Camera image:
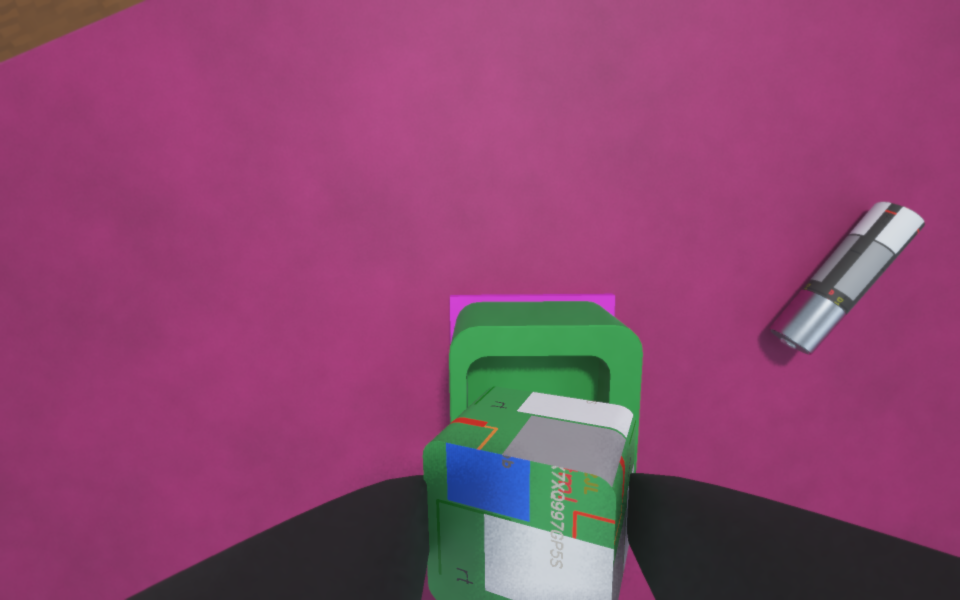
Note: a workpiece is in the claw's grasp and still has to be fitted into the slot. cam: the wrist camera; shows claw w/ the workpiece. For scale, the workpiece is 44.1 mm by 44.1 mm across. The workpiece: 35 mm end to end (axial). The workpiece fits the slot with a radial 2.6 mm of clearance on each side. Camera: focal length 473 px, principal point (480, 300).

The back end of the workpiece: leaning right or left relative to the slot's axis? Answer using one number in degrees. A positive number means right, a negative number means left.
-23

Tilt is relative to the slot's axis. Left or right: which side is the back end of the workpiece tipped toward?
Left

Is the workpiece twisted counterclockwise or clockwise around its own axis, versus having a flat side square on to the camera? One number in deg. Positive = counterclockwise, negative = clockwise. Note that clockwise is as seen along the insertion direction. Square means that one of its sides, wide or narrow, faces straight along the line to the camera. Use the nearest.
+23

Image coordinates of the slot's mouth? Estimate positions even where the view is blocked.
(537, 423)

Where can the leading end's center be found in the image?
(553, 466)

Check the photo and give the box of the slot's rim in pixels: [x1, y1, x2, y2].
[465, 355, 611, 488]

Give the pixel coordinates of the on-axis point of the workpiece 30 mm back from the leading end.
(519, 531)

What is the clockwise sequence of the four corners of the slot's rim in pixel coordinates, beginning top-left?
(465, 356), (611, 355), (605, 487), (467, 488)

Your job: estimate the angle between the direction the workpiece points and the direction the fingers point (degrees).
27°

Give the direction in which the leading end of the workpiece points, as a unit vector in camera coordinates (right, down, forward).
[0.41, -0.19, 0.89]

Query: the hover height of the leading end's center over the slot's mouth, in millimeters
28.1 mm

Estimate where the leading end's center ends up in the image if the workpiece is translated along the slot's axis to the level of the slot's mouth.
(541, 423)

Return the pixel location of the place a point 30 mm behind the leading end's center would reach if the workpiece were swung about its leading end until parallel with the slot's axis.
(573, 536)
